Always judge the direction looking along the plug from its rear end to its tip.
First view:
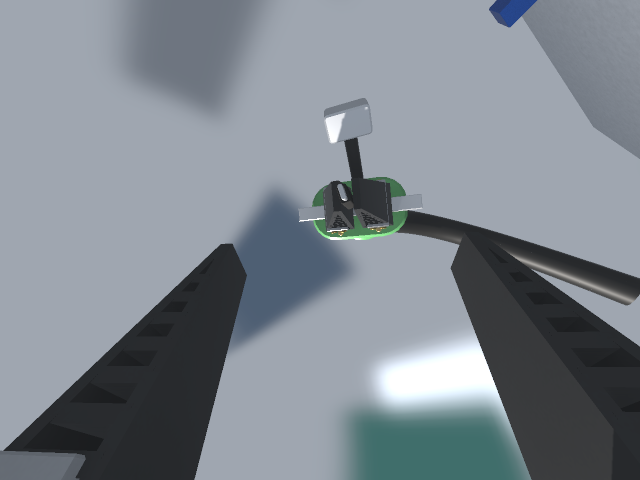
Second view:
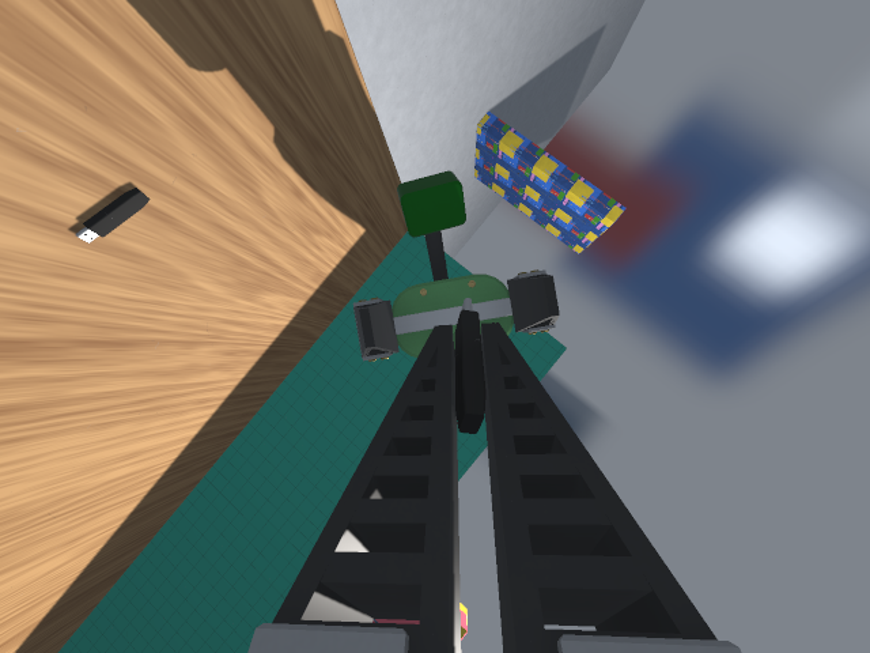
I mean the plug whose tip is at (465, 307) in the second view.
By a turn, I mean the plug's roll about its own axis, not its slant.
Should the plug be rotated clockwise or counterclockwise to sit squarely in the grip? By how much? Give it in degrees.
counterclockwise, 14 degrees
